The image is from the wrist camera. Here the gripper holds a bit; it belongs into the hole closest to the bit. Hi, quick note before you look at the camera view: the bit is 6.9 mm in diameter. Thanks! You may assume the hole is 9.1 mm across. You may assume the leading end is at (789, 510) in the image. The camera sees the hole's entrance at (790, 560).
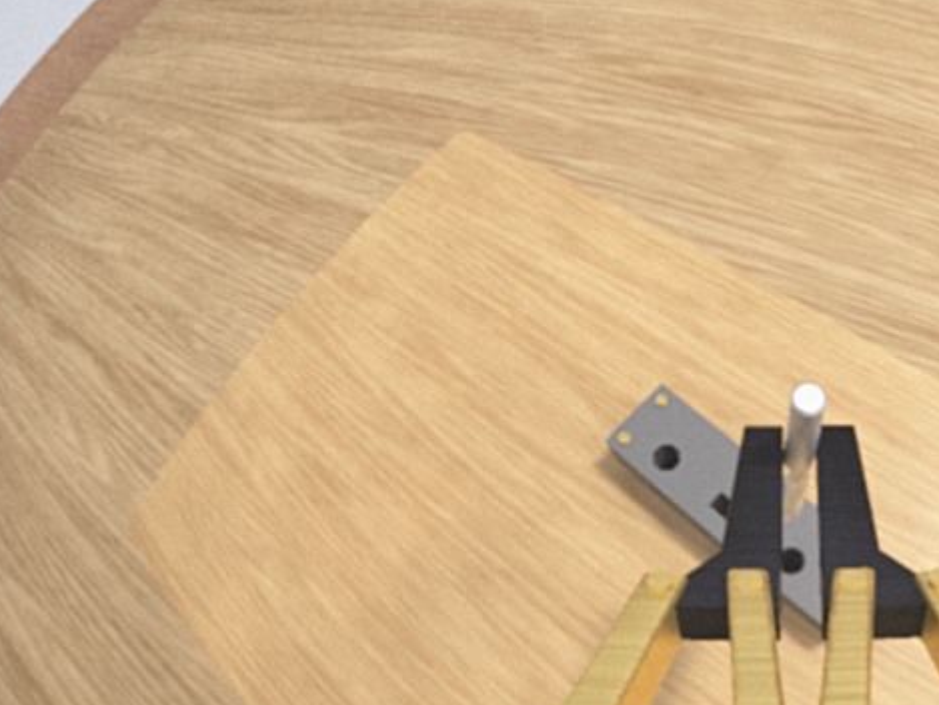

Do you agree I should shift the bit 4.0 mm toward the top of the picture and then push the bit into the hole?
Not yet. That move goes the wrong way. Swing the bit's top 4° to the left, pivoting on its leading end. Shift the bit 4.0 mm toward the bottom of the picture. Then guide it straight in.
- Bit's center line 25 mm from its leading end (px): (794, 482)
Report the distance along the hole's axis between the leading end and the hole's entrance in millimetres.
Can't tell exactly from nearly end-on: about 29 to 55 mm. A look from the side would settle it.
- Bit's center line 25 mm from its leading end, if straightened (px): (787, 481)
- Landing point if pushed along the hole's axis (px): (791, 549)
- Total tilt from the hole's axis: 4°
